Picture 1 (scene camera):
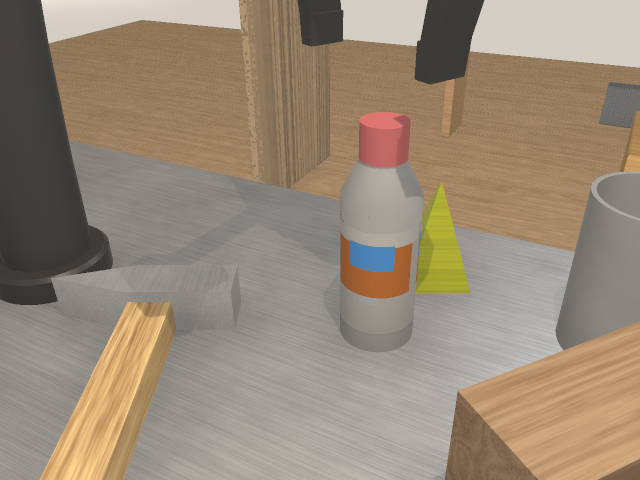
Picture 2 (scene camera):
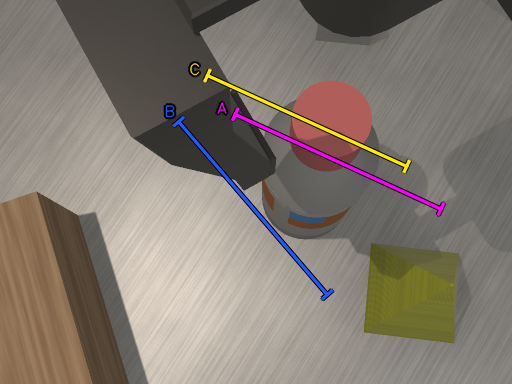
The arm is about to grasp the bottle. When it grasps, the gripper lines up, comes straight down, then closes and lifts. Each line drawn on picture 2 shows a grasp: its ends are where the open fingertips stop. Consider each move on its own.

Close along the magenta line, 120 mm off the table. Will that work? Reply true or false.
true

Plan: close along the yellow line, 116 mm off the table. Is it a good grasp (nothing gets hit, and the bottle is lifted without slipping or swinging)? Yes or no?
Yes
